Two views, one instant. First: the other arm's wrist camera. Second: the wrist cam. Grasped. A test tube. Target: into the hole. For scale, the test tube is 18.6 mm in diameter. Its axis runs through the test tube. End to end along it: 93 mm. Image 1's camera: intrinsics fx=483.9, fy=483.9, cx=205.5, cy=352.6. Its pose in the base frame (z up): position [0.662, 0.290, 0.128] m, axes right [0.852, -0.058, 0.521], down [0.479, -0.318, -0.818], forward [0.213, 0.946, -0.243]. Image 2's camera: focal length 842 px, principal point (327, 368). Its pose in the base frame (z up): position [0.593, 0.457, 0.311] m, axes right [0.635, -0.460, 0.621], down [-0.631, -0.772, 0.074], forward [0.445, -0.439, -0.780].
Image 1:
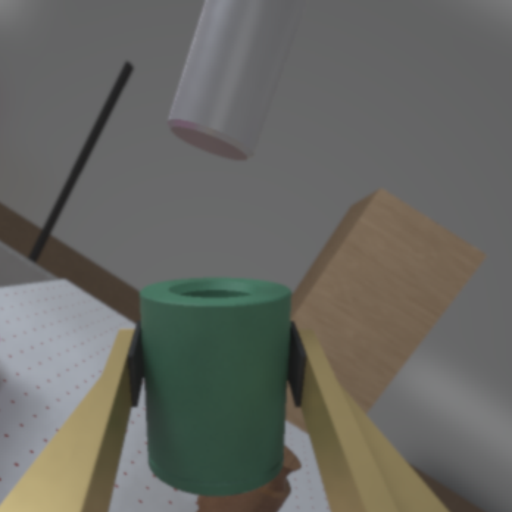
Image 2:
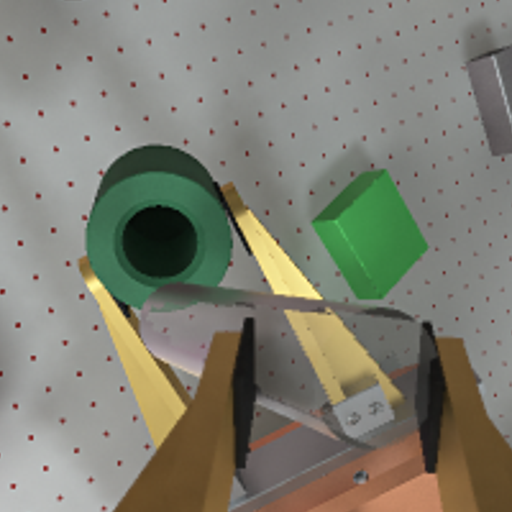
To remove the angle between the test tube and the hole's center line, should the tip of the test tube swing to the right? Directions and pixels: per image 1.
Yes
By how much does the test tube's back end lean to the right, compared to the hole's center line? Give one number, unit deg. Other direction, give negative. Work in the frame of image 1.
20
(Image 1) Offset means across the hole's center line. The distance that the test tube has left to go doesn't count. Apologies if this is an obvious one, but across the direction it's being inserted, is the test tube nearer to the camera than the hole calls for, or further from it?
nearer
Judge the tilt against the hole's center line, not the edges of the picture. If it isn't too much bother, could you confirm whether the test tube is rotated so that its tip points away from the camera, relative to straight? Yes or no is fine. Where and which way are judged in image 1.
No
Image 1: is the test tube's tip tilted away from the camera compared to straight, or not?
no
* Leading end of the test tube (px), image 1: (209, 144)
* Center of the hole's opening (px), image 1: (215, 288)
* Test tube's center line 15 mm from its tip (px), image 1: (234, 68)
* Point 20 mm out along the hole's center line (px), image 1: (215, 203)
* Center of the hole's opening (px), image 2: (160, 244)
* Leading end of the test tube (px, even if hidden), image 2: (178, 322)
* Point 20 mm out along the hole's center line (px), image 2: (160, 265)
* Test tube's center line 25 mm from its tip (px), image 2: (213, 332)
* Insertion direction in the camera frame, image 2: [-0.19, -0.38, 0.91]
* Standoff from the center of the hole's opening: 31.7 mm
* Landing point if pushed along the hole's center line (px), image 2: (175, 282)
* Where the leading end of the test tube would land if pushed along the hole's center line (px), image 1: (209, 297)
